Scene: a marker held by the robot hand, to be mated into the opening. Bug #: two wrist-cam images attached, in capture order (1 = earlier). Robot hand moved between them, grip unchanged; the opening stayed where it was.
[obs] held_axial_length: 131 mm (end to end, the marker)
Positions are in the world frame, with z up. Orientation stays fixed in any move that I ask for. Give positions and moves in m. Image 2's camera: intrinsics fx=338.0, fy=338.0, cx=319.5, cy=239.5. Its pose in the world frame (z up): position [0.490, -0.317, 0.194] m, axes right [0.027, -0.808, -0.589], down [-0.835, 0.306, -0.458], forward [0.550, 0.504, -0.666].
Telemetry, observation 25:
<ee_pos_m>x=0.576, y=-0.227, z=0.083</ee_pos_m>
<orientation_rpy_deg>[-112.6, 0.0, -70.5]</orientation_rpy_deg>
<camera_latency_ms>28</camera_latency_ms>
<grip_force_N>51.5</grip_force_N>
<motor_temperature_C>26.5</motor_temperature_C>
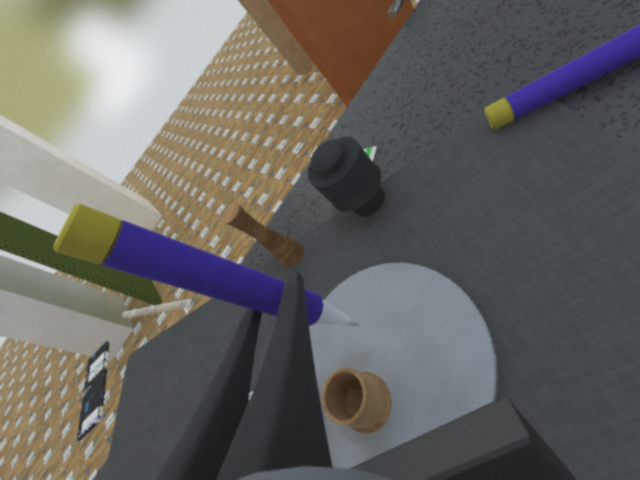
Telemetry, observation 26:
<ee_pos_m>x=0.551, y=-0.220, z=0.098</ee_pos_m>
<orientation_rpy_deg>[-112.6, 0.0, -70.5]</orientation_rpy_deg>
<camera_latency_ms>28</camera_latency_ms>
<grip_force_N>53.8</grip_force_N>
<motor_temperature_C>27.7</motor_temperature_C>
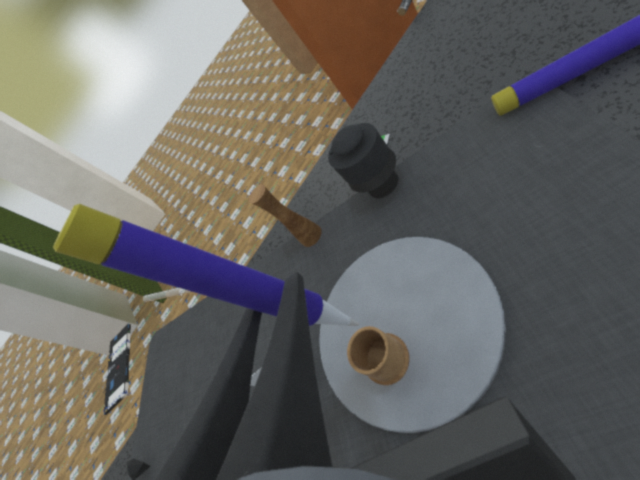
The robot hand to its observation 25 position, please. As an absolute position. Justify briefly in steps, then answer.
Now at x=0.551, y=-0.220, z=0.098
Move by x=0.025, y=-0.007, z=-0.015
x: 0.551 + 0.025 = 0.576
y: -0.220 - 0.007 = -0.227
z: 0.098 - 0.015 = 0.083
Answer: x=0.576, y=-0.227, z=0.083

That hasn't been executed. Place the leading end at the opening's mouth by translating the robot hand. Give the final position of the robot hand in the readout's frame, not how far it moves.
x=0.544, y=-0.215, z=0.080

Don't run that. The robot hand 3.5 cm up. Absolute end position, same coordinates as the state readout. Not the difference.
x=0.551, y=-0.220, z=0.133

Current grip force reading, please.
53.8 N
